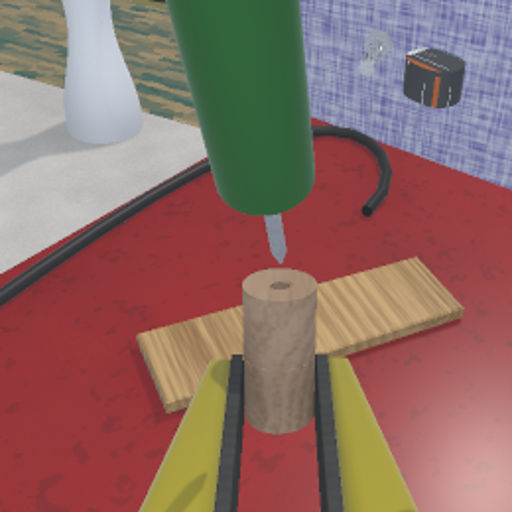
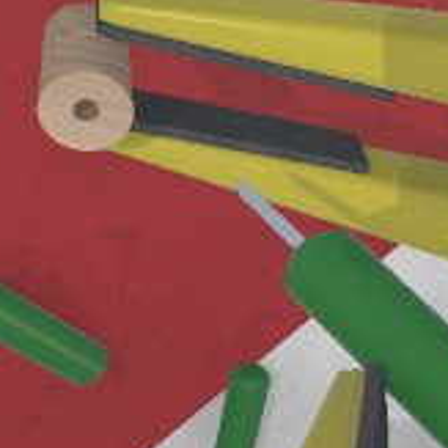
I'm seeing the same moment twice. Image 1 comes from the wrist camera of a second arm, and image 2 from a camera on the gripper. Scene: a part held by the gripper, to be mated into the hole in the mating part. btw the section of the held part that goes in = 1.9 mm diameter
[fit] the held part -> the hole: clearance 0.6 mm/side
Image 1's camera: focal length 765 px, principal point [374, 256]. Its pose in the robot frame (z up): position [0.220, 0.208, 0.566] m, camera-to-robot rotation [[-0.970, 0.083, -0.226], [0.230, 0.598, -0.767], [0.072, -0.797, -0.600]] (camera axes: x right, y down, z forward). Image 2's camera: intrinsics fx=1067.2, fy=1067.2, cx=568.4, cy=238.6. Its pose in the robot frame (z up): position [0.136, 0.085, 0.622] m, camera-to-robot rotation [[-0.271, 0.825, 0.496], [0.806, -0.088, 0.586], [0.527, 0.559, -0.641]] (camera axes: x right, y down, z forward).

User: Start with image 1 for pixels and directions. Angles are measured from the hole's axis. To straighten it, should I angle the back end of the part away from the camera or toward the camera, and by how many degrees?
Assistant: Away from the camera, 33 degrees
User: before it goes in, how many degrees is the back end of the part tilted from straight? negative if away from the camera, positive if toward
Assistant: +33°
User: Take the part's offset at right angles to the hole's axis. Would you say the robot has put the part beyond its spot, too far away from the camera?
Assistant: No
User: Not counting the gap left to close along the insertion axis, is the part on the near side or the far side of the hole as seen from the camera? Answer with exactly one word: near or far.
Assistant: near
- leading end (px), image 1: [281, 263]
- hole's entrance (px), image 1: [279, 284]
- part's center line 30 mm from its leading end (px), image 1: [250, 92]
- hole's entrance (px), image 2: [86, 112]
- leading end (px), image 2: [233, 179]
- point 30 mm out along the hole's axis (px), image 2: [85, 234]
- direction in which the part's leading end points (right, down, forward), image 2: [-0.72, -0.61, 0.34]
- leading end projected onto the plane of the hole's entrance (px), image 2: [224, 137]
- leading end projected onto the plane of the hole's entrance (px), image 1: [280, 343]
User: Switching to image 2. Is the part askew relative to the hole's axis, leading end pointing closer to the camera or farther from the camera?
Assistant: closer
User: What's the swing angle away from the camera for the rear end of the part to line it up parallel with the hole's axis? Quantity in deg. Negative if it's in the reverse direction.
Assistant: -17
